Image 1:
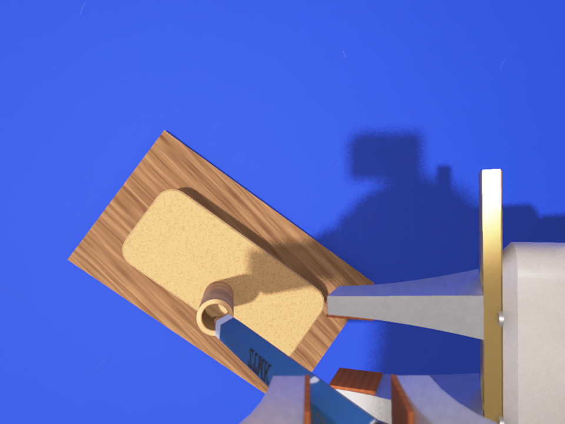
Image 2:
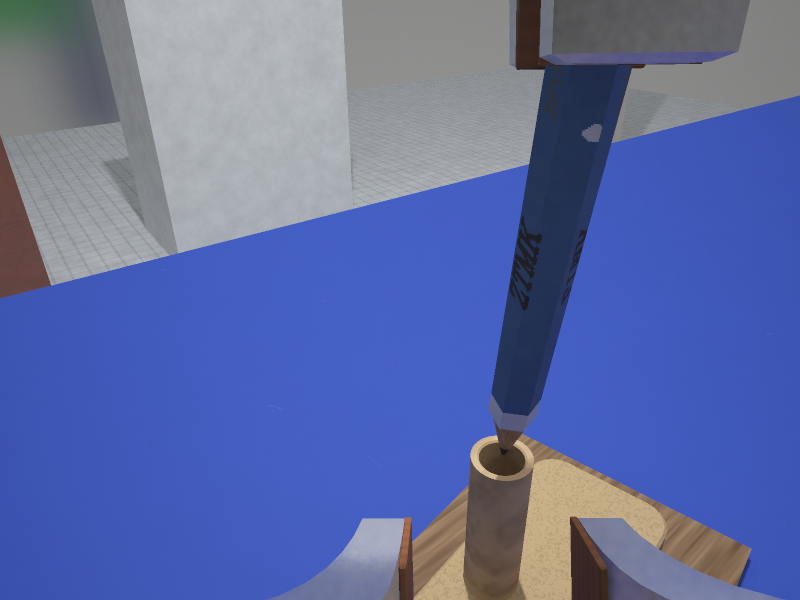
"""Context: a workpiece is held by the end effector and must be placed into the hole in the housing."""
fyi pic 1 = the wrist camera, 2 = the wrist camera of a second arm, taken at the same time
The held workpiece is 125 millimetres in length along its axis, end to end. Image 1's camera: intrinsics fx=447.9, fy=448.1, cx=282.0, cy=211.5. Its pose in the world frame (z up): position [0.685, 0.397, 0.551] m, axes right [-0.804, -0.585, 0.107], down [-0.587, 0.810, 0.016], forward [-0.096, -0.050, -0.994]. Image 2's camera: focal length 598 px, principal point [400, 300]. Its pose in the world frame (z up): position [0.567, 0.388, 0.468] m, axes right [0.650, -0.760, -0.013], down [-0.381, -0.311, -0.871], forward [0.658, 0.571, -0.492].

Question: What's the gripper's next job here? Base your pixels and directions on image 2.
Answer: Tilt the workpiece's back end 3° left and 17° away from the camera, pivoting on its leading end. Then slide it straight in.
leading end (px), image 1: [215, 317]
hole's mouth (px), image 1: [215, 317]
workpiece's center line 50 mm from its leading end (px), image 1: [256, 351]
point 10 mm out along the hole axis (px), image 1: [214, 323]
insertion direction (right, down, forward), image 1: [-0.11, -0.02, 0.99]
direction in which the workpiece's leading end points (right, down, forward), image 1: [-0.39, 0.00, 0.92]
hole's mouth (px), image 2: [502, 457]
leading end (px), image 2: [503, 453]
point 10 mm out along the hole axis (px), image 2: [505, 425]
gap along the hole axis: 1.3 mm
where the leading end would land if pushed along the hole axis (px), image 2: [503, 457]
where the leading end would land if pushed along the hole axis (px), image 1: [215, 316]
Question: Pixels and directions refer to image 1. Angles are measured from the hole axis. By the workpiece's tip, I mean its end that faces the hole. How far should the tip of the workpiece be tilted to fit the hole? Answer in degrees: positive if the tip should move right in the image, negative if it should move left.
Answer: +17°
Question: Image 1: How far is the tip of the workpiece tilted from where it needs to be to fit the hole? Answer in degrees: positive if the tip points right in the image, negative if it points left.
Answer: -17°
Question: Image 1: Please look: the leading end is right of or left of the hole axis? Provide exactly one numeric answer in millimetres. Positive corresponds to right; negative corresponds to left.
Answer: 0.0
